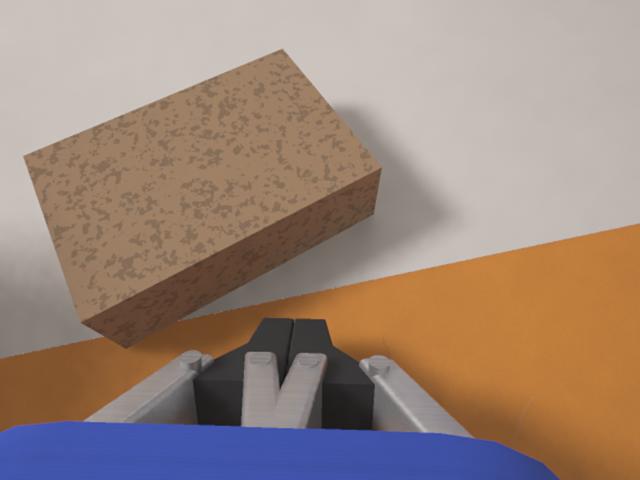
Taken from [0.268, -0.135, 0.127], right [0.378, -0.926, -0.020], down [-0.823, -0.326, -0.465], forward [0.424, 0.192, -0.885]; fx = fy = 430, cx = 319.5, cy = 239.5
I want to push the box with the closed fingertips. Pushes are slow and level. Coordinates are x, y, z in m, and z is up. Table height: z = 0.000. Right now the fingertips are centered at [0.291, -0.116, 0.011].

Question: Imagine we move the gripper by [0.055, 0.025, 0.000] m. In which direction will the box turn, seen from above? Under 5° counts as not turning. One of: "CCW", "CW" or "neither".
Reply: CCW

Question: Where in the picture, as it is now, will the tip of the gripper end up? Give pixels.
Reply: [294, 166]

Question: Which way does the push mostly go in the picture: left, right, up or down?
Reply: up

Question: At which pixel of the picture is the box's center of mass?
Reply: [210, 187]

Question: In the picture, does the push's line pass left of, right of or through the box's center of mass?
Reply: Right of it
